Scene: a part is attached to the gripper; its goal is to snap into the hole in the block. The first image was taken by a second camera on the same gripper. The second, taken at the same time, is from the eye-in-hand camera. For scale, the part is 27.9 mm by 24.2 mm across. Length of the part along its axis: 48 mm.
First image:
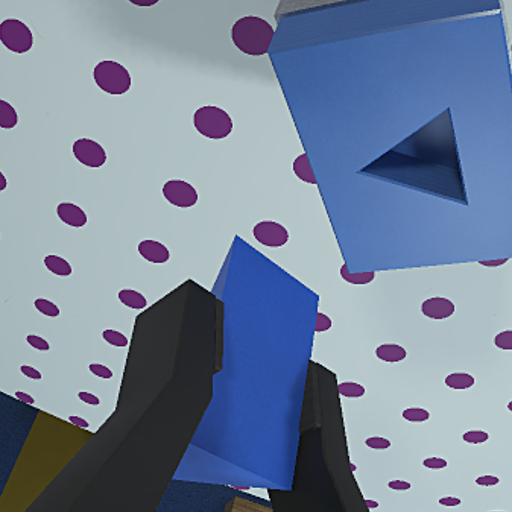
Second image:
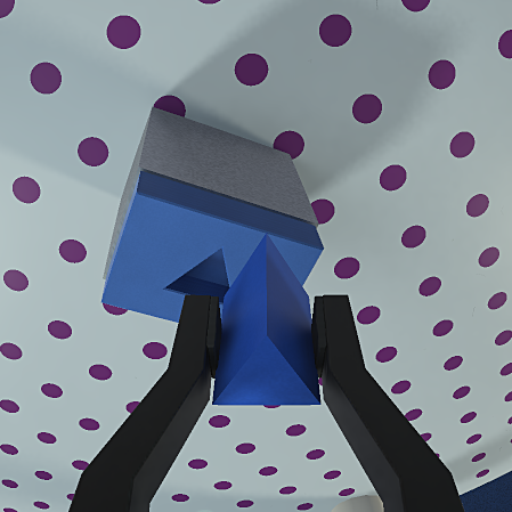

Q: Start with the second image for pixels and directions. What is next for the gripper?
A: Tilt the part's rear end 7° right and 4° farther from the camera, pivoting on its tip. Turn it 23° clockwise, as seen from its rear end. Move the part 22 mm left and 31 mm farther from the camera. Then push it straight in.
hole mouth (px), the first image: [424, 163]
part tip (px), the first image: [254, 277]
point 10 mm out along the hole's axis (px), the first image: [423, 187]
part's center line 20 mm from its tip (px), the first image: [239, 352]
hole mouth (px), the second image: [206, 282]
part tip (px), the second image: [266, 276]
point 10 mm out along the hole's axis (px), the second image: [207, 297]
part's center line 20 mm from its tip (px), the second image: [266, 315]
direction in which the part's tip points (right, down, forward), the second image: [0.01, -0.44, 0.90]
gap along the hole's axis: 41 mm
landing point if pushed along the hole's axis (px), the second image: [252, 212]
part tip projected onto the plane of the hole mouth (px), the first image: [285, 166]

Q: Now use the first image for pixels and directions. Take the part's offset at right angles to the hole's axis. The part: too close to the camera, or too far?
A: Too far
